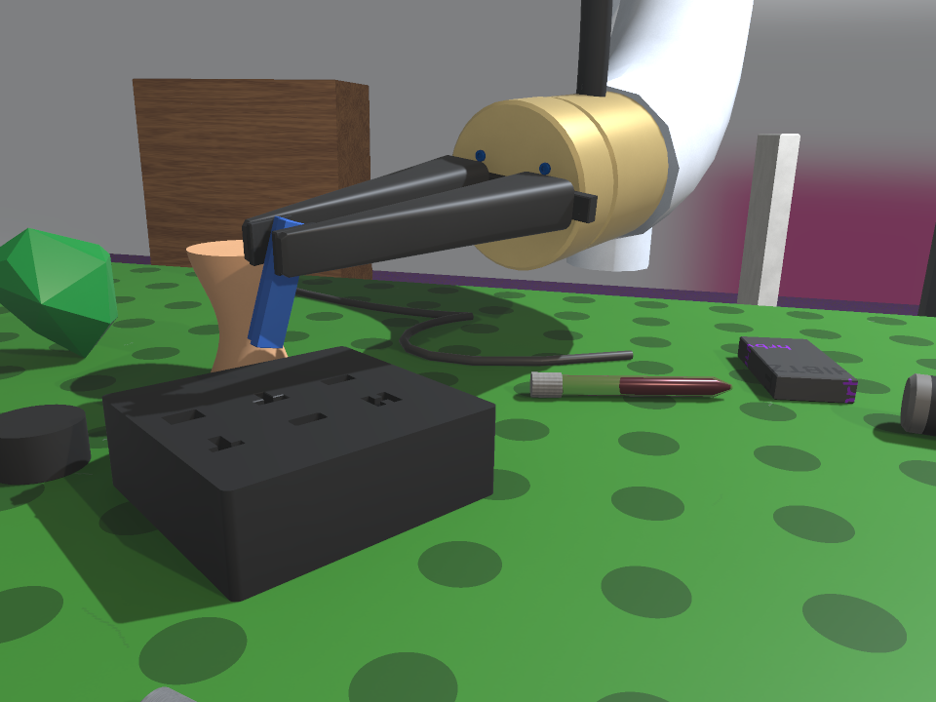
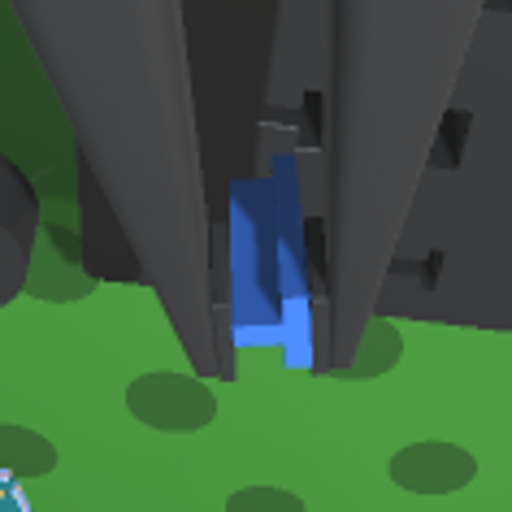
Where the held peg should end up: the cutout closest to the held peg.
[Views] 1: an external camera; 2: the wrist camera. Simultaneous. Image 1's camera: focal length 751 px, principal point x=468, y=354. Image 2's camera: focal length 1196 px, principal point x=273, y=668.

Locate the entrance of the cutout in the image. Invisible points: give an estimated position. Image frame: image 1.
x=266, y=396

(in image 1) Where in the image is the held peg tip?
x=260, y=343

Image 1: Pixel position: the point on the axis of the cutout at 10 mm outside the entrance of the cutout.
x=264, y=367

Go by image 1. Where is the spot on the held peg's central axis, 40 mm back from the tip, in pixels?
x=287, y=222

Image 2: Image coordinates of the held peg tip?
x=263, y=187

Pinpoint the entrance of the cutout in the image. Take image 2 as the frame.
x=292, y=118

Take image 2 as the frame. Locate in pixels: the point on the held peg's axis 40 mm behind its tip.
x=271, y=332

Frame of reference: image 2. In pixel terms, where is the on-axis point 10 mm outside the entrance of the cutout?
x=288, y=161

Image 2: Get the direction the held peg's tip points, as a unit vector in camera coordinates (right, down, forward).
[-0.03, -0.74, 0.67]

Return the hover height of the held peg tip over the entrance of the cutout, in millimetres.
17 mm

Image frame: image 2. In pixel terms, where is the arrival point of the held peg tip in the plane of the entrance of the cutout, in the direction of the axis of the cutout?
x=271, y=112

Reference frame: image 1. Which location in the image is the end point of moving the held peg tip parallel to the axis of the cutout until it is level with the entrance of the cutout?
x=263, y=393

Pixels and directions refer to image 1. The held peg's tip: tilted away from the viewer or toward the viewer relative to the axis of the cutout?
toward

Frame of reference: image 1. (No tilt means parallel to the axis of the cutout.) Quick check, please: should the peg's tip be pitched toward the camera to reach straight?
No

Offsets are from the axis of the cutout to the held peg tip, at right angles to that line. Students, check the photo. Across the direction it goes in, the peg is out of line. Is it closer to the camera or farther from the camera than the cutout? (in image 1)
Farther

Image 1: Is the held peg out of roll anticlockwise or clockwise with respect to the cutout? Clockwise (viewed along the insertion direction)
anticlockwise

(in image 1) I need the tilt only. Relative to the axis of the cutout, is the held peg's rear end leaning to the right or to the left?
right

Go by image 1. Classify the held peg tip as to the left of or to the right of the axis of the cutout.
left

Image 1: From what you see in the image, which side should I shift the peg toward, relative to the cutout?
The right
